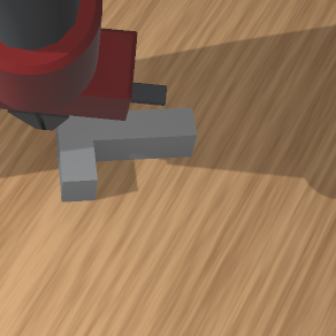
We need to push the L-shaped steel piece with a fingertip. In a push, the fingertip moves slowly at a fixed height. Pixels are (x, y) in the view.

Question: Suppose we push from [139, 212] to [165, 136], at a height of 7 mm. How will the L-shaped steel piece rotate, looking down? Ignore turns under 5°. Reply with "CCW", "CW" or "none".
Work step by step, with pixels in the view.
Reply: In the view, it goes mostly up.
The center of mass is at [113, 144]. Projected to the push's height, it's at [112, 149].
The push's line passes right of the center of mass.
Pushing up, right of the center of mass, turns it counterclockwise.
Answer: CCW
